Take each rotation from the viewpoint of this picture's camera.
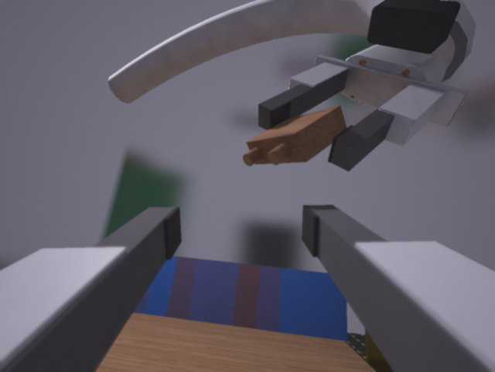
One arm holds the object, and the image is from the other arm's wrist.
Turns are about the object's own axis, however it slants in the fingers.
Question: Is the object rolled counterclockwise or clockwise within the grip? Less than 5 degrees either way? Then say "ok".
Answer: Counterclockwise
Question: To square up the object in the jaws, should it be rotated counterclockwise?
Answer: No
